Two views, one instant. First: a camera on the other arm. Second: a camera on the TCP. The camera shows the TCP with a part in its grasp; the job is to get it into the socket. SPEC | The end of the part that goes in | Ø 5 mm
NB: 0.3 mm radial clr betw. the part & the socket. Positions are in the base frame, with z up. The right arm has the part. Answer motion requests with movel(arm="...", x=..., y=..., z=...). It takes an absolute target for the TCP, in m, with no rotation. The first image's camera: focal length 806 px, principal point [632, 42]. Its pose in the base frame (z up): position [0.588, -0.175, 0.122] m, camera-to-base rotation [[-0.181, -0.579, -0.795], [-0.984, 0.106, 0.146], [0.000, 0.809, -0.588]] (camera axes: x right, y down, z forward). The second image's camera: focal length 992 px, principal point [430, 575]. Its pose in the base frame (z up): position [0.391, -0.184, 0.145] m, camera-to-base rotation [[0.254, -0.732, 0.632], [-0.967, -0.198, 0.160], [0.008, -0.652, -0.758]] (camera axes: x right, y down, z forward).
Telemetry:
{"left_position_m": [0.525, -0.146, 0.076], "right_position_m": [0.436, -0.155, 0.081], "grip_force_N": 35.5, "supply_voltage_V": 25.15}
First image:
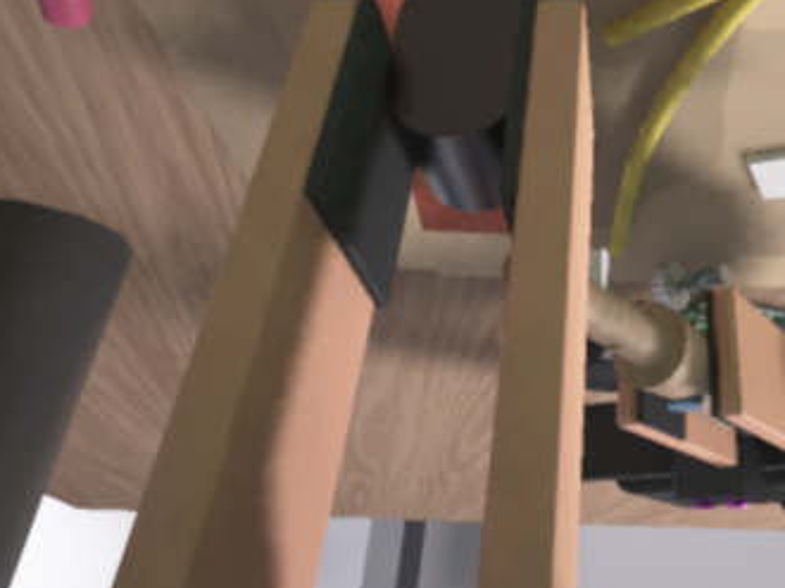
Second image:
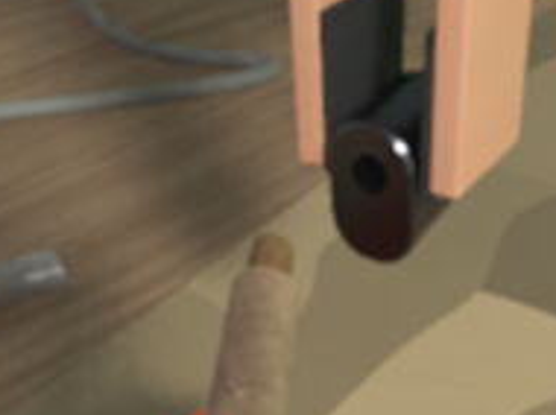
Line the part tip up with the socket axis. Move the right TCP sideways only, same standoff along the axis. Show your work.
Now at [0.436, -0.155, 0.081]
Move by [0.000, 0.001, -0.003]
x: 0.436 + 0.000 = 0.436
y: -0.155 + 0.001 = -0.154
z: 0.081 - 0.003 = 0.078
Answer: movel(arm="right", x=0.436, y=-0.154, z=0.078)
